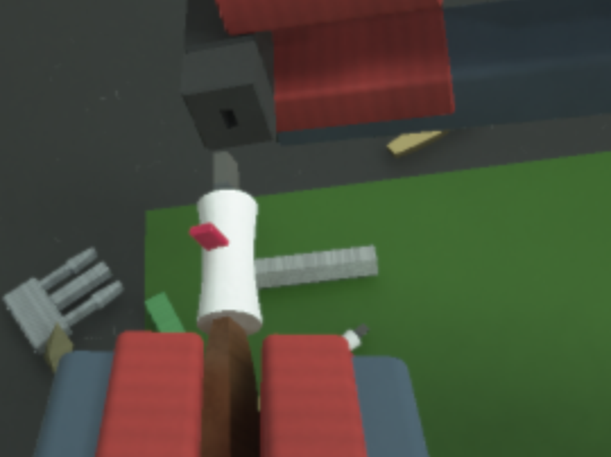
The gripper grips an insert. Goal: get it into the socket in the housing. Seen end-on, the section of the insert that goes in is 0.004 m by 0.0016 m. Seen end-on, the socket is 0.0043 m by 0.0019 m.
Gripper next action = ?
Tilt the insert's tail end 5 degrees towards the camera, pivoting on its tip. Roll it 11 degrees clockwise, as seen from its tail end. Move the insert 5 mm away from the camera. Then slide it straight in.
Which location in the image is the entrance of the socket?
(229, 118)
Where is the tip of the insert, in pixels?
(226, 158)
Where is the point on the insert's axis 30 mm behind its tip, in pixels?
(230, 396)
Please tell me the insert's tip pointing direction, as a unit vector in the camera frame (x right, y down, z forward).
[-0.01, -0.77, 0.63]
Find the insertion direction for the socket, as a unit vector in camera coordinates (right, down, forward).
[0.02, -0.72, 0.70]
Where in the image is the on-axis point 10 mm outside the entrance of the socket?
(228, 174)
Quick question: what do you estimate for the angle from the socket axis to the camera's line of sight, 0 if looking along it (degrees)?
48 degrees
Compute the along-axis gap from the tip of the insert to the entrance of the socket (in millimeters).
12 mm
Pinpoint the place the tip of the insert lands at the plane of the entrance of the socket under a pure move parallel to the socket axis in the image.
(228, 91)
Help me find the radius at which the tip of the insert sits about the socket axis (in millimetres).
5 mm
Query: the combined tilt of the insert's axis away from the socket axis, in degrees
5 degrees
